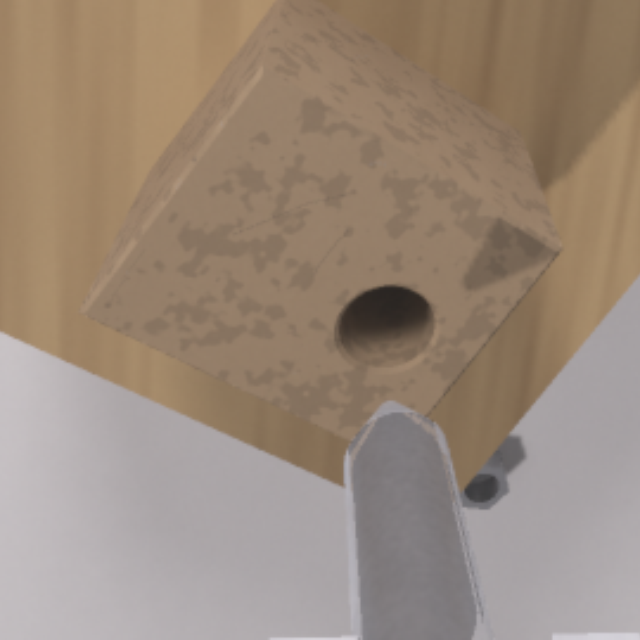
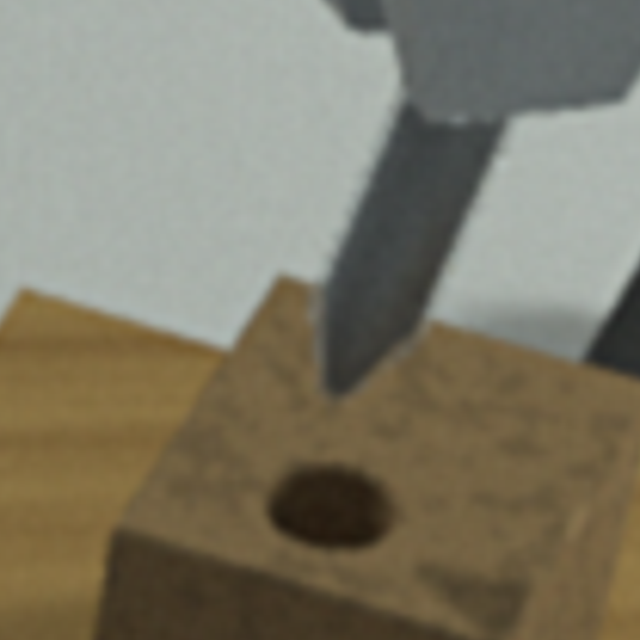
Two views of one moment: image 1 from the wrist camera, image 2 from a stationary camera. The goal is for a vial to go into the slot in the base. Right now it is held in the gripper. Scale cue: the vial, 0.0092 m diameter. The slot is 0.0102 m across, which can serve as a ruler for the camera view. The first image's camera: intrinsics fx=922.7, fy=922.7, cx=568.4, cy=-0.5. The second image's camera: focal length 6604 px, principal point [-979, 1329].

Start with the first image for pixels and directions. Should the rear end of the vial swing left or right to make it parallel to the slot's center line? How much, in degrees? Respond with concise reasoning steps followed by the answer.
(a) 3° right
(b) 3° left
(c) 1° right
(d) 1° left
Tip at [389, 411]
20 mm back along its center line: [409, 551]
If it were straight, that would be at [394, 593]
The difference has a component of 16.6 px right
At about 13.45 px/mm, that's 16.6 / 13.45 = 1.2 mm
Its rear end leans asin(1.2 / 20) = 3° that way, so its tip points left
Answer: b
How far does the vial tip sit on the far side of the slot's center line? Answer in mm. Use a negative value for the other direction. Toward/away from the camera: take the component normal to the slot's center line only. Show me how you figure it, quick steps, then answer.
The first image: tip at [389, 411], slot at [387, 330]
The second image: tip at [332, 395], slot at [330, 505]
Let g be the gap along the axis, d the offset away from the first image's camera, and s the offset to the right in the first image
s ≈ 0.0 mm
In the first image it looks 7.5 mm out along the axis: 0.58 g + 0.82 d = 7.5
In the second image it looks 8.2 mm out along the axis: 0.8 g - 0.24 d - 0.55 s = 8.2
Solving: g = 10.7 mm, d = 1.6 mm
Answer: 1.6
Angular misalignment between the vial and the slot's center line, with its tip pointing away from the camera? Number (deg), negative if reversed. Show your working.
Tip at [389, 411]
20 mm back along its center line: [409, 551]
If it were straight, that would be at [394, 593]
The difference has a component of 35.9 px toward the camera
At about 10.37 px/mm, that's 35.9 / 10.37 = 3.5 mm
Its rear end leans asin(3.5 / 20) = 10° that way, so its tip points away from the camera
Answer: 10
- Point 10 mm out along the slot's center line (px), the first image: [389, 393]
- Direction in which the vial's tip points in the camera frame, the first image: [-0.26, -0.10, 0.96]
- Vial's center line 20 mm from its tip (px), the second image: [422, 188]
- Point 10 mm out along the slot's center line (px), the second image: [350, 402]
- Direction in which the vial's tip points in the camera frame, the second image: [-0.19, 0.67, 0.72]
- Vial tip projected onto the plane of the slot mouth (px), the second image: [311, 507]
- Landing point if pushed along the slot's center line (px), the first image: [387, 342]
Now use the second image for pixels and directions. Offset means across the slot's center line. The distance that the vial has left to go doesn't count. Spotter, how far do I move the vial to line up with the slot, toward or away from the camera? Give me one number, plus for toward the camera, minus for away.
-0.6 mm
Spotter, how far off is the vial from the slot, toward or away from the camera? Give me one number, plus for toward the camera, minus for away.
+0.6 mm
